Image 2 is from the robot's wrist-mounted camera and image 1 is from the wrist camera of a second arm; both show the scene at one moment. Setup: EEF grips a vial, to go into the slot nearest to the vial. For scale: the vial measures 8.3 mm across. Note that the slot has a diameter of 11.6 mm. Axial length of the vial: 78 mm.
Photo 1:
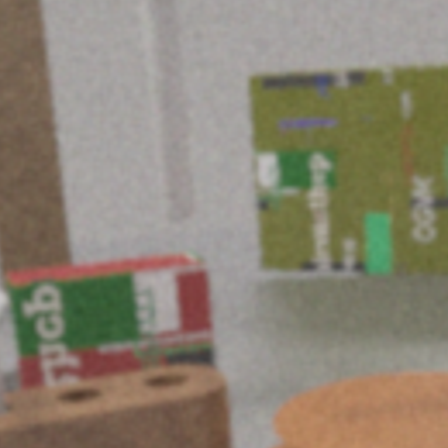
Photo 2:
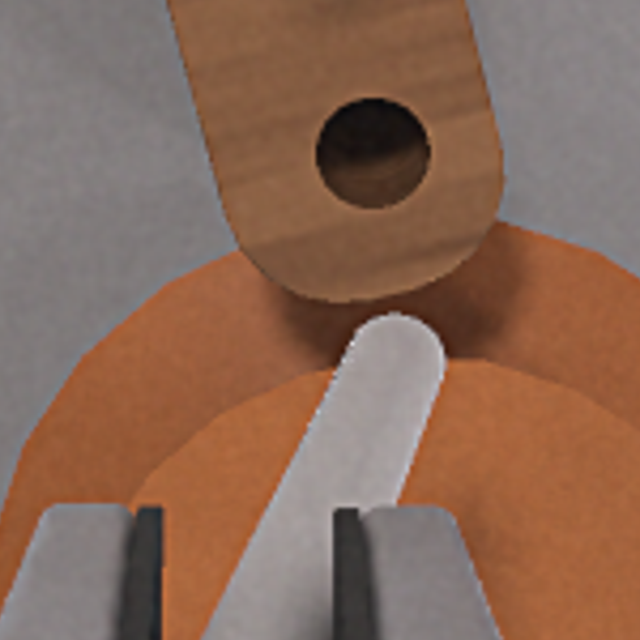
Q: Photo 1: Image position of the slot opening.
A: [167, 380]
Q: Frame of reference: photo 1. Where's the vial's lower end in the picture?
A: [179, 215]
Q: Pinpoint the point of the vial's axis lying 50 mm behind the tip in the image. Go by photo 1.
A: [159, 10]
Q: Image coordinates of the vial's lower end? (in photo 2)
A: [398, 357]
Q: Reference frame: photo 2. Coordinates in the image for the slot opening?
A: [372, 153]
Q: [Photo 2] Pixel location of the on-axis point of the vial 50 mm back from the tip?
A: [296, 590]
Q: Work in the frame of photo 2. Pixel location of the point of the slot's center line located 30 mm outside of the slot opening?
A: [387, 235]
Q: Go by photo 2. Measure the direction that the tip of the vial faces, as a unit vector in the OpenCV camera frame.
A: [0.17, -0.19, 0.97]
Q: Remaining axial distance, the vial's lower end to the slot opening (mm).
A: 43 mm
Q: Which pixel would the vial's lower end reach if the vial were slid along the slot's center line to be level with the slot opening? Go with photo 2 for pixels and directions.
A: [375, 222]
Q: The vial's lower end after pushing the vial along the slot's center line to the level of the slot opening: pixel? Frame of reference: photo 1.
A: [194, 377]
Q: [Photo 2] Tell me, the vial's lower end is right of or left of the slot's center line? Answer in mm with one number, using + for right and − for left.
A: 0
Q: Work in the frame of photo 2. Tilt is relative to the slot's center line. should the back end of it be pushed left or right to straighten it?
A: right
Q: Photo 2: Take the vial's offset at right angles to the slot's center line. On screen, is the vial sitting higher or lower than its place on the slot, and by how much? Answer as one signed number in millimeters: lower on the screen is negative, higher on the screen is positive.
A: -7 mm
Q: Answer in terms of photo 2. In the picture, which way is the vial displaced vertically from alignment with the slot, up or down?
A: Down
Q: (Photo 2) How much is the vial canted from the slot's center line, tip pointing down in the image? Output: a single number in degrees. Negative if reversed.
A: 1
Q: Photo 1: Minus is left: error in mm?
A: 7 mm
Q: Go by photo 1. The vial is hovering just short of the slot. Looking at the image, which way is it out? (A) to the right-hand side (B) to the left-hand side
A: A
